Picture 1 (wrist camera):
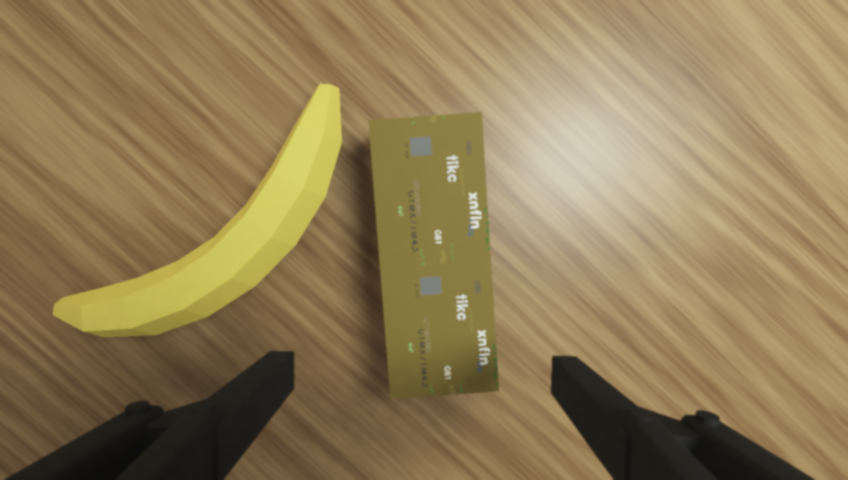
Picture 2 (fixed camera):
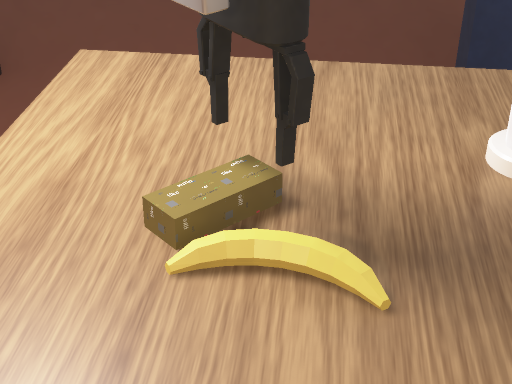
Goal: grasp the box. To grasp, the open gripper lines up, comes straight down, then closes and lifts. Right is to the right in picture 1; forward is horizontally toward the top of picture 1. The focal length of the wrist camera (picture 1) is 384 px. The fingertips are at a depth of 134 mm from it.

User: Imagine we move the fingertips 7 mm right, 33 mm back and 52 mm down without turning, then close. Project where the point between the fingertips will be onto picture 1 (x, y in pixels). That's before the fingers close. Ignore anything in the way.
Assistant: [437, 397]

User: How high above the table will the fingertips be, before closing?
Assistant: 15 mm

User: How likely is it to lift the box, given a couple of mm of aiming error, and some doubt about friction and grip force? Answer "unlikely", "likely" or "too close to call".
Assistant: unlikely
